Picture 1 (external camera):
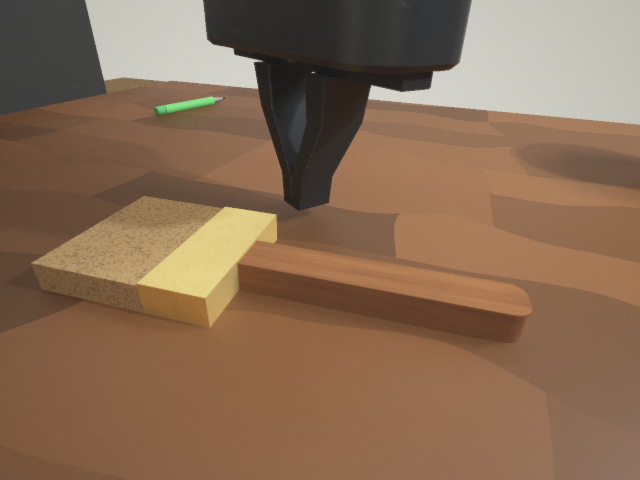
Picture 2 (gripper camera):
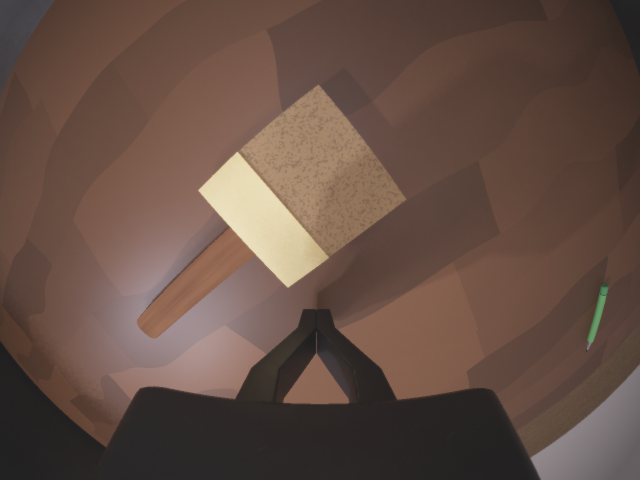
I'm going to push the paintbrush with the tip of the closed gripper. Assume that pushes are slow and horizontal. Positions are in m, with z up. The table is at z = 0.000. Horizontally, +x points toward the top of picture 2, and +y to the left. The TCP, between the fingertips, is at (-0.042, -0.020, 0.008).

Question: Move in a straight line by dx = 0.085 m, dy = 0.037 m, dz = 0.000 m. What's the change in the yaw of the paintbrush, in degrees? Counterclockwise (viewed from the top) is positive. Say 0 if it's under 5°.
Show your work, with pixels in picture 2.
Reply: The push goes from (316, 322) to (235, 166).
In picture 2, it goes mostly up.
The center of mass is at (255, 228).
The push's line passes right of the center of mass.
Pushing up, right of the center of mass, turns it counterclockwise.
Answer: 21
